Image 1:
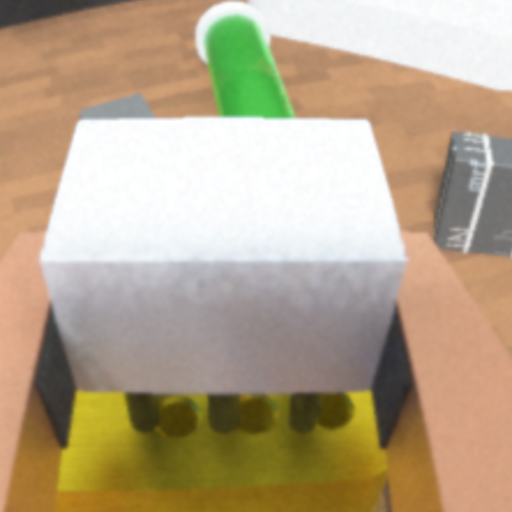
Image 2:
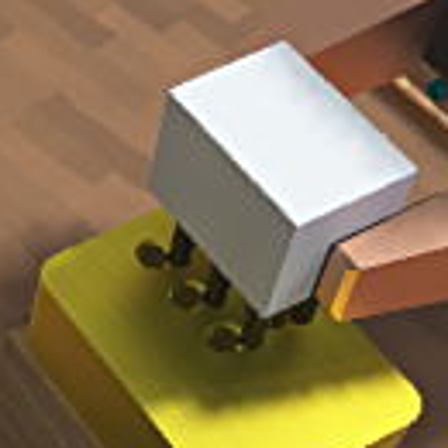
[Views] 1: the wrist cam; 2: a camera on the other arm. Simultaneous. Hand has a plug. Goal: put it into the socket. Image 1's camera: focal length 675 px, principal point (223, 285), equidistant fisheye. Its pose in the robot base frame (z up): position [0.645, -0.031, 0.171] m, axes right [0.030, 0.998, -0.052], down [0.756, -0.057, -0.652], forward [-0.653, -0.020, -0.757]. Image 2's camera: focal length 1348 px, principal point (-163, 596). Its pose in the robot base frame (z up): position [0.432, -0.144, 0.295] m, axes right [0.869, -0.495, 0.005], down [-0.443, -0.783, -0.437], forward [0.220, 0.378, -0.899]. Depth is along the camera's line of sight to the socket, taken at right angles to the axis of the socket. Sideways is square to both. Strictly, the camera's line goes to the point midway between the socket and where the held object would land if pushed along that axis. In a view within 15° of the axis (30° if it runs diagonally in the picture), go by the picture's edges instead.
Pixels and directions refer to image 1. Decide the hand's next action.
Tilt the plug's top 3° to the left, pivoting on its lower end. Shift the plug 4.5 mm to the right and 2.3 mm further from the camera. Then guide it straight in.
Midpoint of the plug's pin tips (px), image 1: (223, 387)
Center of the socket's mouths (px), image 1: (251, 381)
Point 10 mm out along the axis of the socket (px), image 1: (250, 345)
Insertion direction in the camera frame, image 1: [0.05, 0.65, 0.76]
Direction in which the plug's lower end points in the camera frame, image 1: [0.00, 0.68, 0.74]
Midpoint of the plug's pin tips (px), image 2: (239, 287)
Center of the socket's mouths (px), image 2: (213, 283)
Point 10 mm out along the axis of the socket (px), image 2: (226, 250)
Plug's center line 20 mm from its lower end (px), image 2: (262, 215)
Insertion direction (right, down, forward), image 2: [0.00, 0.44, 0.90]
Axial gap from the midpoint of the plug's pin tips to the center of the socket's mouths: 2.2 mm
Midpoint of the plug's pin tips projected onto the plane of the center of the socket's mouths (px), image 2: (236, 294)
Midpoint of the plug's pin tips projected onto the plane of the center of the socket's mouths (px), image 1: (224, 395)

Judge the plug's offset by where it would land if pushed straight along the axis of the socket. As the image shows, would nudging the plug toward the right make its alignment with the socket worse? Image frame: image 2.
Yes
